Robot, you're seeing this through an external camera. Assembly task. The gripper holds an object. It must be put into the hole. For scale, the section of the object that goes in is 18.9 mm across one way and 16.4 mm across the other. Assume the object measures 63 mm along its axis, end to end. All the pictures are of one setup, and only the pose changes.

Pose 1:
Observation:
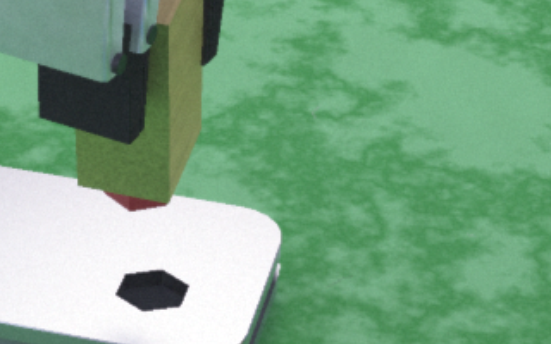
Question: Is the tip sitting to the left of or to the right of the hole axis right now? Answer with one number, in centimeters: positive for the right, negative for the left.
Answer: -0.4
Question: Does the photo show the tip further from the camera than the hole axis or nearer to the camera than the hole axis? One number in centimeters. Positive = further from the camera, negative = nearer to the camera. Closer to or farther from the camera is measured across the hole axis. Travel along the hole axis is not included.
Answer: 0.1
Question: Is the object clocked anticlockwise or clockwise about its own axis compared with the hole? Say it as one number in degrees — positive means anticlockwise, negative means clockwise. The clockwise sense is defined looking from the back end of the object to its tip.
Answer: -1.9
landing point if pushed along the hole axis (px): (136, 287)
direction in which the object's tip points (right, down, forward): [0.06, 0.74, 0.67]

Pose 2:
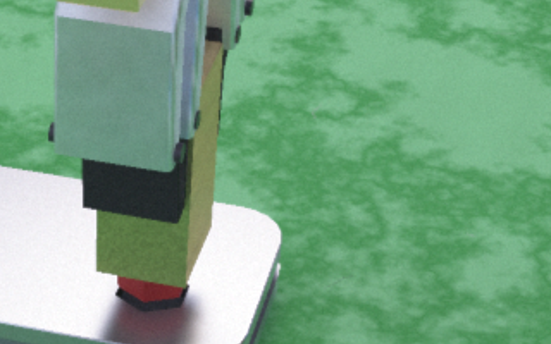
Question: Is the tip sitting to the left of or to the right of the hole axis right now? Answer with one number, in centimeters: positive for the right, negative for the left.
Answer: 0.0
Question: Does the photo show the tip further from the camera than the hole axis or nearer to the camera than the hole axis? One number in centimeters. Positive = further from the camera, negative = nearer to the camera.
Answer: 0.0
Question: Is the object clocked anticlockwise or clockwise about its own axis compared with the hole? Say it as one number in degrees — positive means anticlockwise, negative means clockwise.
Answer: 0.0
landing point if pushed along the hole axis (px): (152, 290)
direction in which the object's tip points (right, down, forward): [0.00, 0.84, 0.54]

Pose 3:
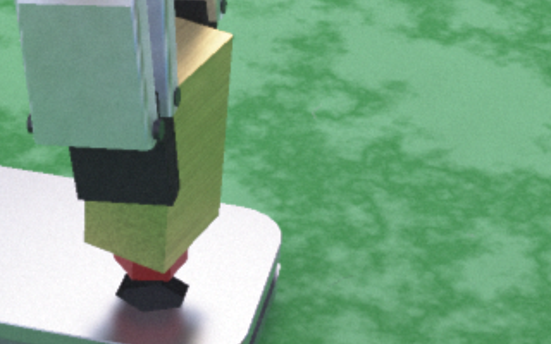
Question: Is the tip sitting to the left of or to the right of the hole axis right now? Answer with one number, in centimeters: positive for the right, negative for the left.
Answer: -0.1
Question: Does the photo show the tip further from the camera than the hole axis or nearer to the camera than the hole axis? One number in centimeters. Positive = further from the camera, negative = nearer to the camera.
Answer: 0.2
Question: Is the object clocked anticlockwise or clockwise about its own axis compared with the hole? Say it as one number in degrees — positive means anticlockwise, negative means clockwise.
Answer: -15.1
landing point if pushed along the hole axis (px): (149, 285)
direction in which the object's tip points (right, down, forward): [0.00, 0.81, 0.58]

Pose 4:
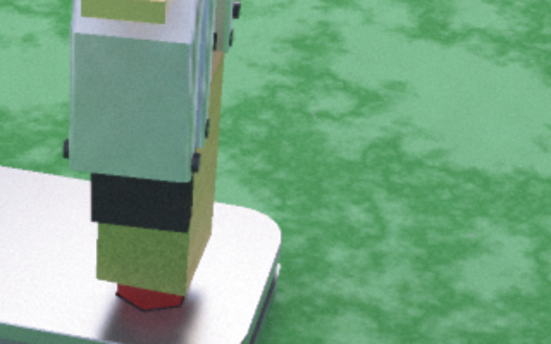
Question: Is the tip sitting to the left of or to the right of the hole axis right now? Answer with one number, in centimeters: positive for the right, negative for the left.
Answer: 0.0
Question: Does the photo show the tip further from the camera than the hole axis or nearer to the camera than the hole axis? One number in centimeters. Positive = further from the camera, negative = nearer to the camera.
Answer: 0.0
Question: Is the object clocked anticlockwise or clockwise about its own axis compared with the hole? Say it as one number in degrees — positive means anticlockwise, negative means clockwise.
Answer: 0.0
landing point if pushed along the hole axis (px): (152, 290)
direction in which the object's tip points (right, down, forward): [0.00, 0.84, 0.54]

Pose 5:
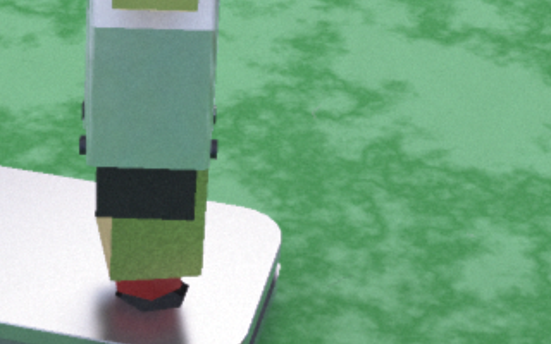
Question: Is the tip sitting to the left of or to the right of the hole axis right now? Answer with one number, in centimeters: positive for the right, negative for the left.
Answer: -0.2
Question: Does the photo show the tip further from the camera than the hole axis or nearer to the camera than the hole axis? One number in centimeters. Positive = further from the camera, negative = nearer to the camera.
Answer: 0.0
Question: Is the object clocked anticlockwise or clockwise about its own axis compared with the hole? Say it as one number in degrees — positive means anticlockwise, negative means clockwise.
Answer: 23.1
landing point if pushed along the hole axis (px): (145, 288)
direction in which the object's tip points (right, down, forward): [0.00, 0.84, 0.54]
